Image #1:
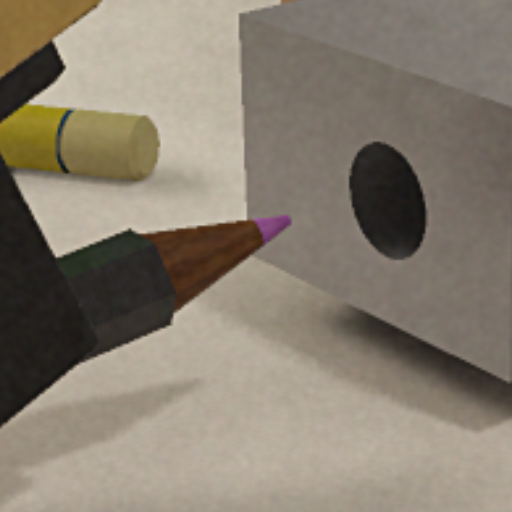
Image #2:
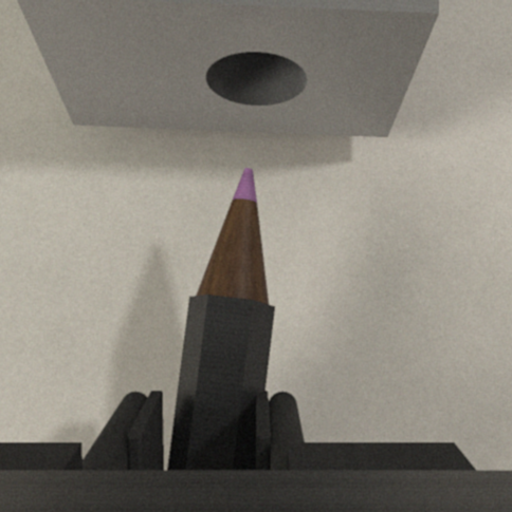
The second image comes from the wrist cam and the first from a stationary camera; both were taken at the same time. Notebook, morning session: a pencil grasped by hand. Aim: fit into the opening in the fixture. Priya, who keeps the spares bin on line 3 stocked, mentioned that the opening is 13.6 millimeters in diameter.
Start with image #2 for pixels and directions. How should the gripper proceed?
Swing the pencil's back end 4.8 degrees to the right and 8.1 degrees toward the viewer, pivoting on its leading end. Shift the pencil 1.0 mm away from the viewer. Then push it straight in.
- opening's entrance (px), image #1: (387, 201)
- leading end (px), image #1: (288, 219)
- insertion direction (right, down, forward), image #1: [0.80, -0.27, 0.54]
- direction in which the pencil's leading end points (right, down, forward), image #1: [0.83, -0.37, 0.42]
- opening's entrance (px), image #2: (256, 80)
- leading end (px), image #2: (248, 169)
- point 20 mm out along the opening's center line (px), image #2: (251, 221)
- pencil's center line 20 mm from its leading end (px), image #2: (229, 323)
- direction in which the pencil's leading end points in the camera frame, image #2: [0.12, -0.99, 0.09]
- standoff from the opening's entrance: 13.3 mm
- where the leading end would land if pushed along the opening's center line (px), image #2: (252, 76)
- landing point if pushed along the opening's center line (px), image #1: (383, 191)
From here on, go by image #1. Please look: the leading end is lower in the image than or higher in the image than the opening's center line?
higher
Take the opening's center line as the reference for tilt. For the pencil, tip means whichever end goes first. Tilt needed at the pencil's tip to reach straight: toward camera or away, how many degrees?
Away, 7.9°
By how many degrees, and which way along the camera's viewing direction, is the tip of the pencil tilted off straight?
7.9° toward the camera
